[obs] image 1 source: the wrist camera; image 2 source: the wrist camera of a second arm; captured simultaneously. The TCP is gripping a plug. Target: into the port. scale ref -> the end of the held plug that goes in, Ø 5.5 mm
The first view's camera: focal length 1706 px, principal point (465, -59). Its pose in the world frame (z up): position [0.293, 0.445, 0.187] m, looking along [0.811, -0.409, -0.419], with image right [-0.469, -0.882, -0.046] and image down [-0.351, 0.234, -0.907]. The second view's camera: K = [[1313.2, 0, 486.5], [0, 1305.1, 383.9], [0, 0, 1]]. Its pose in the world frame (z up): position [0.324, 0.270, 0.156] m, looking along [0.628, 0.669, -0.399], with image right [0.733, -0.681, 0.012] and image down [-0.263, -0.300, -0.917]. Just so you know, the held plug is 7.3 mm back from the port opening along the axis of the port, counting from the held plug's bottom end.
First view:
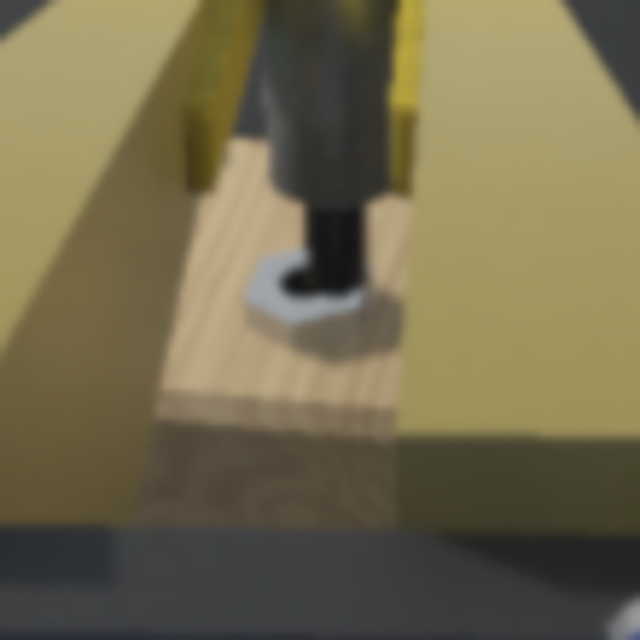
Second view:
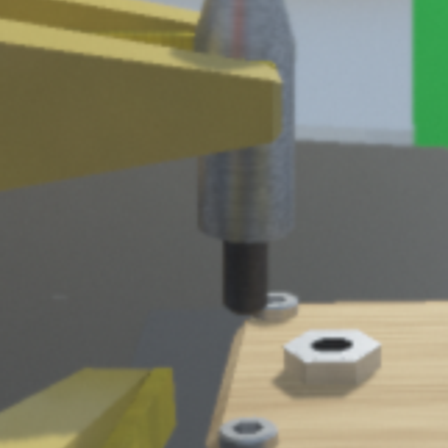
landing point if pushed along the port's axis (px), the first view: (343, 355)
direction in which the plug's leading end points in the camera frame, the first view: [-0.02, 0.93, 0.37]
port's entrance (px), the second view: (331, 345)
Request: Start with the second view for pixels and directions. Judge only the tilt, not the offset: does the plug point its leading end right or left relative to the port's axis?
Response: left
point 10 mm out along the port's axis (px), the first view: (299, 191)
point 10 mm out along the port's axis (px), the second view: (329, 272)
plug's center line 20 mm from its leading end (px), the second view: (245, 153)
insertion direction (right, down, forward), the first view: [0.05, 0.91, 0.42]
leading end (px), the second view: (245, 309)
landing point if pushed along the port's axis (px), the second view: (249, 363)
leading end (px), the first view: (336, 286)
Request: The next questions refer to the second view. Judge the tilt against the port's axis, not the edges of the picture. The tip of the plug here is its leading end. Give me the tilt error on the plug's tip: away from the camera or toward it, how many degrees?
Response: Away from the camera, 4°
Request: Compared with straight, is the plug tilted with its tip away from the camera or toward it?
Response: It's tilted with its tip away from the camera.
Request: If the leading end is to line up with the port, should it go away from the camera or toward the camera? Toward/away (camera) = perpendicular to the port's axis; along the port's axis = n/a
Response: away
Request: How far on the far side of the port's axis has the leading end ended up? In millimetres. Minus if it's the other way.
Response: -5.1
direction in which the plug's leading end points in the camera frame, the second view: [-0.08, 0.89, 0.45]
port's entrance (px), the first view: (308, 281)
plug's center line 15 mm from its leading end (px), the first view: (335, 131)
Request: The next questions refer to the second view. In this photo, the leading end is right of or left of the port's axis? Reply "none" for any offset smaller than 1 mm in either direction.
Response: left
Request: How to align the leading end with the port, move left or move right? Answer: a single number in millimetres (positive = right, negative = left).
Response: +10.6
